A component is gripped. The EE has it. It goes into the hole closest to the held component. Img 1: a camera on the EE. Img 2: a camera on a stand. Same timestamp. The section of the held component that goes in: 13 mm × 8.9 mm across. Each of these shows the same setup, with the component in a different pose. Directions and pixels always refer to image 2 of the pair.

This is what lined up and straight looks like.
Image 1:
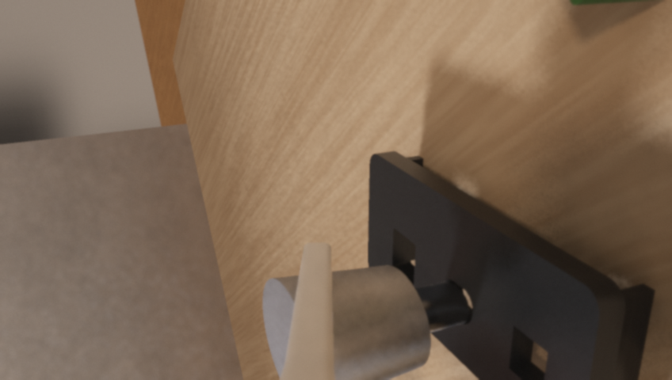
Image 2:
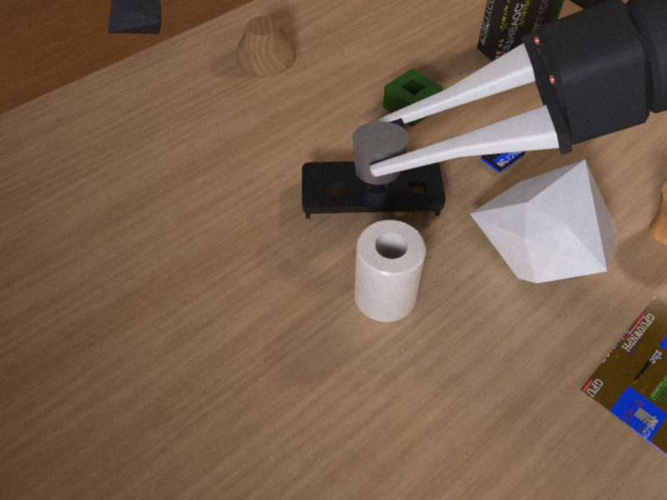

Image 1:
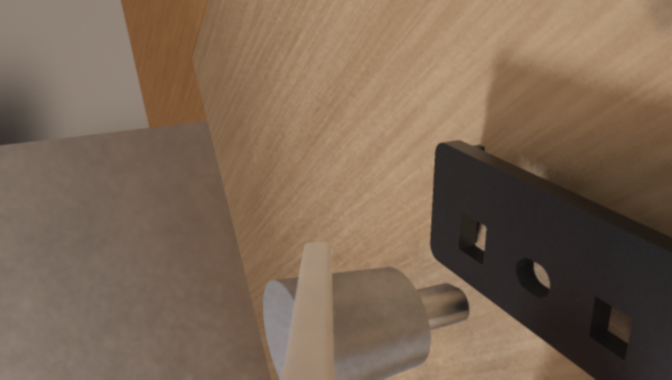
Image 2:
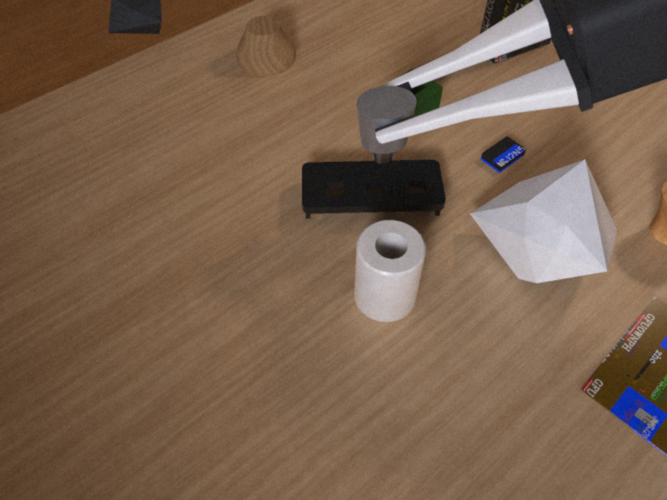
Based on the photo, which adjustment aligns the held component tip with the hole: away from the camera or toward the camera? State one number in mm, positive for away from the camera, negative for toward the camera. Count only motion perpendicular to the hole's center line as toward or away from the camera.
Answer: -1.1
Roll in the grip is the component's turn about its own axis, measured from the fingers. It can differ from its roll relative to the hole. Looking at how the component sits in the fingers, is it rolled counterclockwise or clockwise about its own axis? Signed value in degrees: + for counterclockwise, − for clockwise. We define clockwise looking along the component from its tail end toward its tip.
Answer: +11
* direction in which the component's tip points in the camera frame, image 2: [0.03, 0.59, 0.81]
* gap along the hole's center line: 27.1 mm

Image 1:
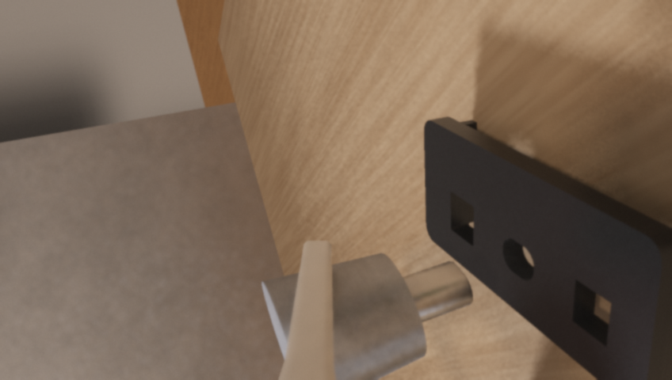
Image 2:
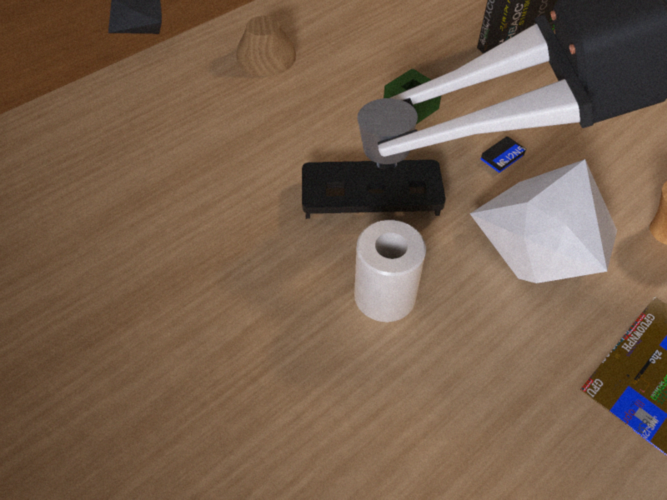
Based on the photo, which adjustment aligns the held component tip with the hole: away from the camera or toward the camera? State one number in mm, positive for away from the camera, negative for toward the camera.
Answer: -2.8
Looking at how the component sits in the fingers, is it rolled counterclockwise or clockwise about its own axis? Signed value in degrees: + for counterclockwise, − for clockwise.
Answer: -6
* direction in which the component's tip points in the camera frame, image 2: [0.07, 0.48, 0.88]
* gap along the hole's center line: 20.4 mm
